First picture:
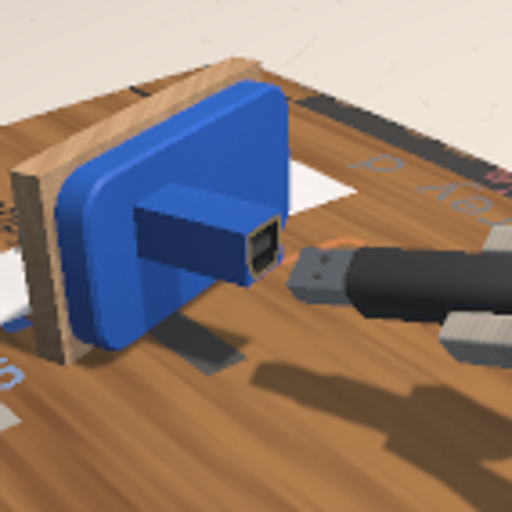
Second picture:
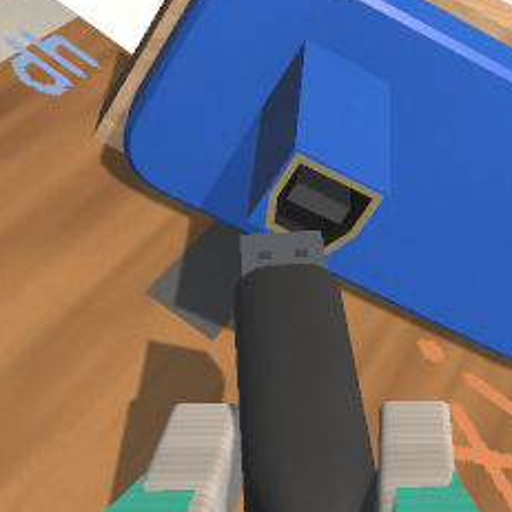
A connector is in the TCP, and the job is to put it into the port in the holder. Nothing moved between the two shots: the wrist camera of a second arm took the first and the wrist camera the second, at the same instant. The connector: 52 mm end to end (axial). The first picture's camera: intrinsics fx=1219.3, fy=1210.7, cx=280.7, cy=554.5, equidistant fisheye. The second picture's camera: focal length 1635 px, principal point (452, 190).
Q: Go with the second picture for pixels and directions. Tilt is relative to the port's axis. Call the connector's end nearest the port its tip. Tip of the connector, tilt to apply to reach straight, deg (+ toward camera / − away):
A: 11°
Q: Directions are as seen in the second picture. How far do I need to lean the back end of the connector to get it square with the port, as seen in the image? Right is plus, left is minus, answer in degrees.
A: -5°
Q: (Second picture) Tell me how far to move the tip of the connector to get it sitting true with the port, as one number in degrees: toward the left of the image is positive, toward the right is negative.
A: -5°
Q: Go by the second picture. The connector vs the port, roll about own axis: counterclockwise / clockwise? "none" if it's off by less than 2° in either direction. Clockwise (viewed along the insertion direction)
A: Counterclockwise
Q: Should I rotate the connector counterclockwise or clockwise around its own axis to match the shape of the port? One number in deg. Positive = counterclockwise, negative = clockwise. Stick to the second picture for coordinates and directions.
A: -31
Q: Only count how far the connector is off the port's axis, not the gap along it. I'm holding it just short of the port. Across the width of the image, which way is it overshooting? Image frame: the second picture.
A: To the left.
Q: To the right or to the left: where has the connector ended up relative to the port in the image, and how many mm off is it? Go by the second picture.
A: To the left, 3.2 mm
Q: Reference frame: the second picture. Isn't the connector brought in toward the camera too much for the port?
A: No
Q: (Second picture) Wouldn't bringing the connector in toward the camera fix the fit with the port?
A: Yes
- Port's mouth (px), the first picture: (264, 248)
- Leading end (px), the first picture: (302, 278)
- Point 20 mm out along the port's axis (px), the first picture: (364, 276)
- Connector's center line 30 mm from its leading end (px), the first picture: (460, 289)
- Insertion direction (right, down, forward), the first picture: [-0.84, -0.35, 0.42]
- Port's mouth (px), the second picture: (317, 208)
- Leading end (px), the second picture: (281, 264)
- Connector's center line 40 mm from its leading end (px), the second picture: (307, 475)
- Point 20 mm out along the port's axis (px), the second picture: (310, 324)
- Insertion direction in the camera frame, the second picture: [-0.03, -0.54, 0.84]
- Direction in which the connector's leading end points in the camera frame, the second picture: [-0.15, -0.37, 0.92]
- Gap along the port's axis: 9.4 mm
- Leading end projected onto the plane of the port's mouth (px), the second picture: (286, 213)
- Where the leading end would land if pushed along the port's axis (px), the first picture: (256, 265)
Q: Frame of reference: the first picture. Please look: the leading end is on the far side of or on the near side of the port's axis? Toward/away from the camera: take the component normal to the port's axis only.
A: Near side
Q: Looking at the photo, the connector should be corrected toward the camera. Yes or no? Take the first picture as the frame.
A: No
